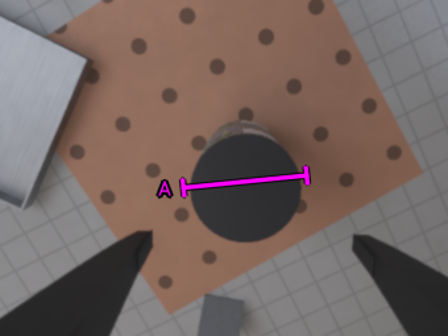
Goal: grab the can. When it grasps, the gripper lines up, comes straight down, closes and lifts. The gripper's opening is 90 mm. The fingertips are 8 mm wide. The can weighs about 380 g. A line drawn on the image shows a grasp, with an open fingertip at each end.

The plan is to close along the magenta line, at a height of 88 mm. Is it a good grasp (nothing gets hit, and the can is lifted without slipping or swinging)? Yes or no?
Yes
